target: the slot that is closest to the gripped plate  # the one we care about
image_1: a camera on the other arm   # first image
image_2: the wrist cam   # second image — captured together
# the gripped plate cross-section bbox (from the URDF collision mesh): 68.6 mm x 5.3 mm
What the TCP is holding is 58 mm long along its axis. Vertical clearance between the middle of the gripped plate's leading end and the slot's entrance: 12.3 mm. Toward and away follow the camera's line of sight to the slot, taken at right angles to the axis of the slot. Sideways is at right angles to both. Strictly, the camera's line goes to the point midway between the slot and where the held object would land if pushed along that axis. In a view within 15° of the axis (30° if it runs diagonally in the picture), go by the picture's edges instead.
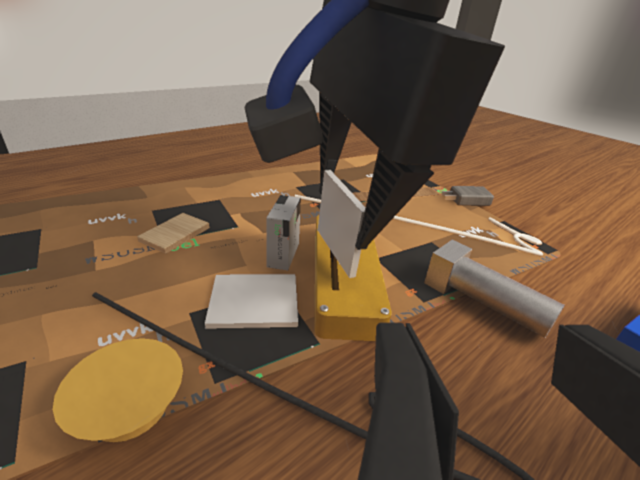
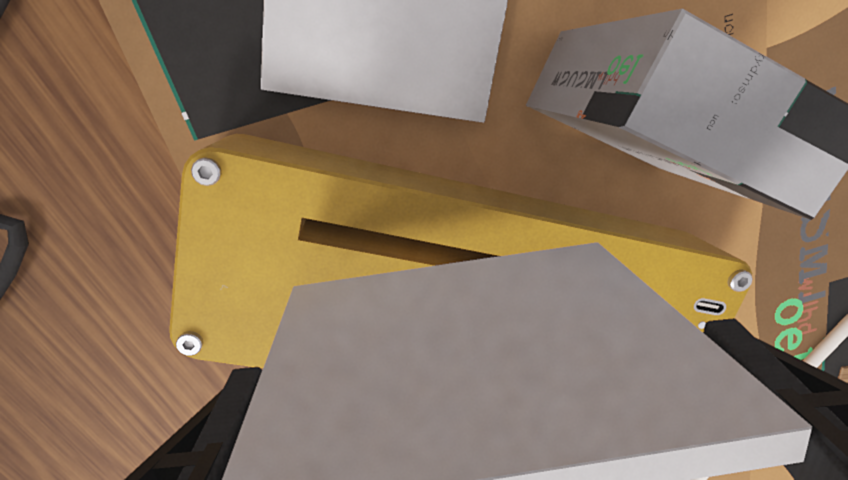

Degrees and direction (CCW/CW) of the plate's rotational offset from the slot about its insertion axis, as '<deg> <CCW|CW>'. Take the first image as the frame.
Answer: 21 CCW

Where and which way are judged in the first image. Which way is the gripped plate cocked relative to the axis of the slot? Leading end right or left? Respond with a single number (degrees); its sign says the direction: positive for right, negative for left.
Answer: -2

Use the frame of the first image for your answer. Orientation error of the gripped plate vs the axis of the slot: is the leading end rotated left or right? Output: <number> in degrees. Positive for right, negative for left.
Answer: -2

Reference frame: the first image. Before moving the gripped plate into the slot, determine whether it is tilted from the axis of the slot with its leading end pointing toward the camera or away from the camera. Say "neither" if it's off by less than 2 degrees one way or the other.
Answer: neither
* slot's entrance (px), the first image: (333, 263)
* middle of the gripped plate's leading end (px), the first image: (334, 251)
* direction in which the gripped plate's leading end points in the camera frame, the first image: [-0.10, 0.83, 0.55]
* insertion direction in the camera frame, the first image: [-0.07, 0.84, 0.54]
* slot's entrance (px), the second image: (439, 255)
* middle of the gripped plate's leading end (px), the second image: (448, 274)
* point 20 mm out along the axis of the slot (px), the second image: (453, 290)
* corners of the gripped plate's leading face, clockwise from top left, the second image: (293, 285), (597, 241), (596, 263), (298, 306)
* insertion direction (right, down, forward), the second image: [-0.11, -0.35, 0.93]
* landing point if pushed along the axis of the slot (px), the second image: (440, 254)
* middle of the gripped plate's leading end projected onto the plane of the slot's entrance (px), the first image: (333, 263)
